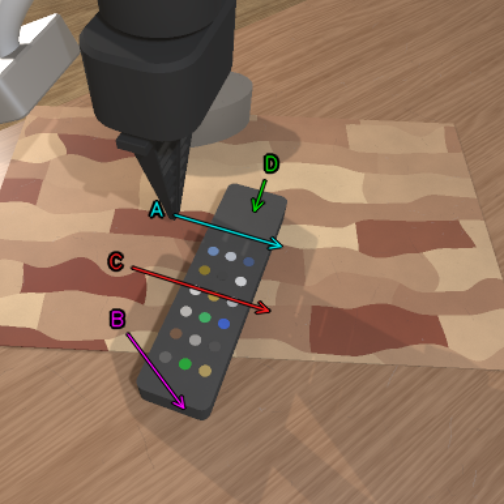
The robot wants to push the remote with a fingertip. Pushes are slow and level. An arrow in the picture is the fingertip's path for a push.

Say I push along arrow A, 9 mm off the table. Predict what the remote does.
It slides, and turns clockwise by about 30° (seen from above).
